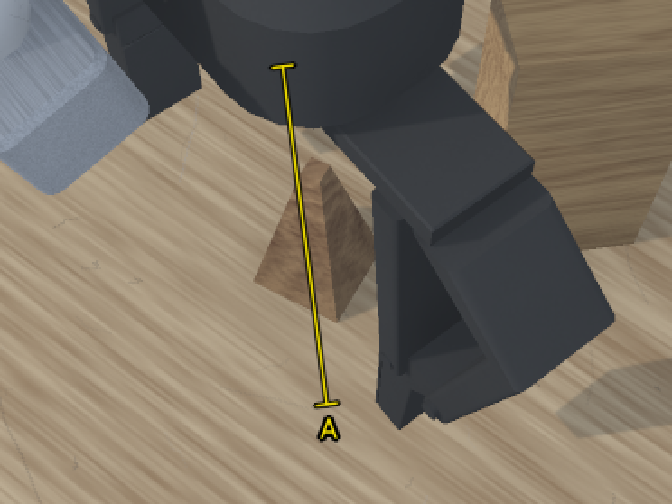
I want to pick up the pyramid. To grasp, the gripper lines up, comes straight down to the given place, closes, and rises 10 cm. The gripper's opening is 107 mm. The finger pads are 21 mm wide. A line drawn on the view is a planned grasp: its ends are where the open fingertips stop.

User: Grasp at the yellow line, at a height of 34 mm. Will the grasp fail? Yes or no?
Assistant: No
